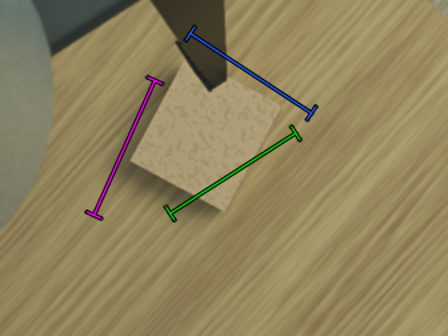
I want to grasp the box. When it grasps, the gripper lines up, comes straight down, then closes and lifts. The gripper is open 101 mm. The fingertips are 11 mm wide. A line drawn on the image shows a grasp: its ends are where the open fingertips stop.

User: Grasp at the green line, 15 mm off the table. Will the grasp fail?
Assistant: Yes
